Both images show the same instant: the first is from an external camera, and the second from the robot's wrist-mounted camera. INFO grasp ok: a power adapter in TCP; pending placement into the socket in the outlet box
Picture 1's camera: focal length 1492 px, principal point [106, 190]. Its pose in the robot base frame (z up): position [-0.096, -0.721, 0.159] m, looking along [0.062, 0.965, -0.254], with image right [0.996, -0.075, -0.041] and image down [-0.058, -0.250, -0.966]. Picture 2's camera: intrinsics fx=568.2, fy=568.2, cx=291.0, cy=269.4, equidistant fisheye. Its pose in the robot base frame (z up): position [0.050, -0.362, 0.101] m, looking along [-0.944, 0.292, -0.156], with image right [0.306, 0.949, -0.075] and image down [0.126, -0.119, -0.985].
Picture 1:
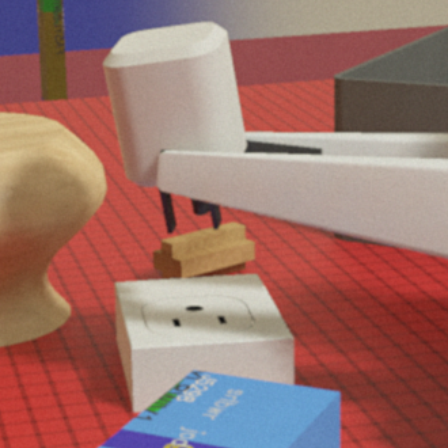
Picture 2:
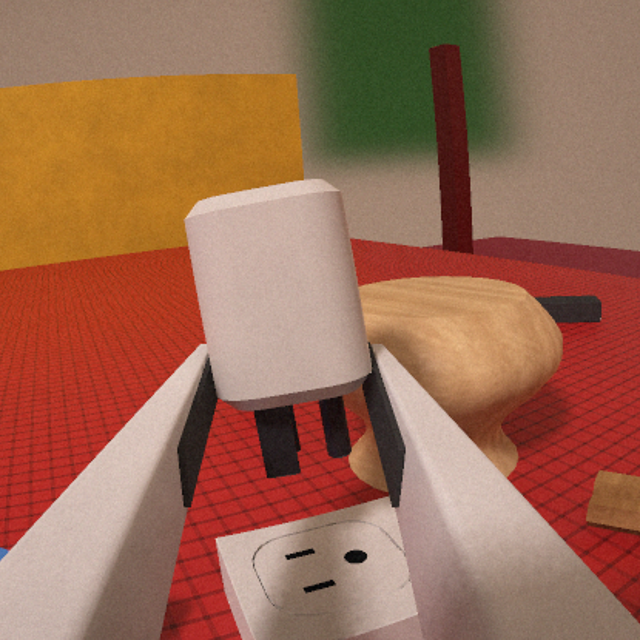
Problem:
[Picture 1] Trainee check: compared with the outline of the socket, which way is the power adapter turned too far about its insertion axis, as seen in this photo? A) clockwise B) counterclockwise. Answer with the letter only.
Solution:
A
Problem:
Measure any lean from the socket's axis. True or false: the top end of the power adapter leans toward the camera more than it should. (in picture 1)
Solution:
True
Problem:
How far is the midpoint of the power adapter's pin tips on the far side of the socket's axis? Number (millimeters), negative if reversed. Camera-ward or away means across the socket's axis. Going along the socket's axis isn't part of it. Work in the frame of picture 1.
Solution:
-3
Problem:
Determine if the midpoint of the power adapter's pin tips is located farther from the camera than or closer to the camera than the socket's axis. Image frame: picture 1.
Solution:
Closer
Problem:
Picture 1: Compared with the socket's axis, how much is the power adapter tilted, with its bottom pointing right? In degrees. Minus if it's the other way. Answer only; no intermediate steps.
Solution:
+9
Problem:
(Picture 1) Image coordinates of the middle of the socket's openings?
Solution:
[196, 315]
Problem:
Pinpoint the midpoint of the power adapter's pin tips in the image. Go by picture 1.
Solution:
[198, 221]
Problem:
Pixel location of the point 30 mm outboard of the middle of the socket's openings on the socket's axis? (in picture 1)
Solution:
[194, 212]
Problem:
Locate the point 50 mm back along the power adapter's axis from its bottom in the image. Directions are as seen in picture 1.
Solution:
[165, 45]
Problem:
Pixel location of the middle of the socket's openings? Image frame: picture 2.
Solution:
[331, 563]
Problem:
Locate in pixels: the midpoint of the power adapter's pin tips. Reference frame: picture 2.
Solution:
[310, 459]
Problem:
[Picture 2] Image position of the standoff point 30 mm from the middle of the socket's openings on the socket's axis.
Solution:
[324, 447]
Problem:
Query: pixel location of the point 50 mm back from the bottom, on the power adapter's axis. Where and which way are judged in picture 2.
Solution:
[264, 207]
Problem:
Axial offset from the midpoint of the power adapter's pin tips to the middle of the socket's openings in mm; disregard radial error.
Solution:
28 mm
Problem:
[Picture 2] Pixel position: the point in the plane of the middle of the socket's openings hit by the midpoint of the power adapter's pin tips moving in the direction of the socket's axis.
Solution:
[318, 569]
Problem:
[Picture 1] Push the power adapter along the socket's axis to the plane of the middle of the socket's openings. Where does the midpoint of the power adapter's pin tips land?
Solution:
[200, 318]
